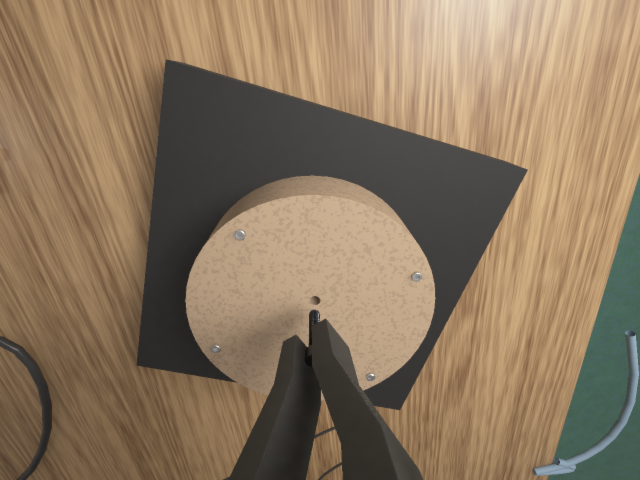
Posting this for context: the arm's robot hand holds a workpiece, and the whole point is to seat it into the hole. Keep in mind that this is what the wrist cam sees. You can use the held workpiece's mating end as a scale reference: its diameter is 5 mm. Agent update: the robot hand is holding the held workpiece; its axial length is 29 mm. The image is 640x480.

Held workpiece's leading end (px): [314, 313]
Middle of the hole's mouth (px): [314, 300]
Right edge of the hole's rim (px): [320, 300]
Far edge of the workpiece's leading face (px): [314, 317]
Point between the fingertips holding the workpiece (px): [316, 344]
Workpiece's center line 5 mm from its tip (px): [314, 320]
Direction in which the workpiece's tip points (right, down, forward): [-0.03, -0.39, 0.92]
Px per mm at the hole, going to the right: 2.0
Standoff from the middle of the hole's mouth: 11 mm
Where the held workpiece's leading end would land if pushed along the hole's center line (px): [314, 299]
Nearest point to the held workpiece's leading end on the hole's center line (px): [315, 314]
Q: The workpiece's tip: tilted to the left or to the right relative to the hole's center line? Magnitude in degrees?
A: 1° right
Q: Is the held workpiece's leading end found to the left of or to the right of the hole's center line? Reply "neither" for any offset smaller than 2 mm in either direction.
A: neither
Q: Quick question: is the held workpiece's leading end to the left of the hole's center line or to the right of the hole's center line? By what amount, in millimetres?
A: 0 mm
